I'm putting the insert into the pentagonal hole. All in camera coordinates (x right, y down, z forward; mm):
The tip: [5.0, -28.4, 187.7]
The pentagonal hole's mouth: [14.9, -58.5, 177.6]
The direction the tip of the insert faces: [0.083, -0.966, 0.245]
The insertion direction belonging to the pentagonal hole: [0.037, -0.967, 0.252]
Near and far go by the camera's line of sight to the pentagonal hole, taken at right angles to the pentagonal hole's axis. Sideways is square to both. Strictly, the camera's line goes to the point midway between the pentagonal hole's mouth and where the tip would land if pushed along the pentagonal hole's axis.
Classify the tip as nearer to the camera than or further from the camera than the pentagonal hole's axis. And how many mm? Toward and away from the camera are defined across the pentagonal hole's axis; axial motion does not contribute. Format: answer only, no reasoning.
further, 17.0 mm

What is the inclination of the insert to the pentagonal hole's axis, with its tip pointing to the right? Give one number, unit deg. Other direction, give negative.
3

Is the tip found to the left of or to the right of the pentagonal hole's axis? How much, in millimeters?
left, 9.6 mm
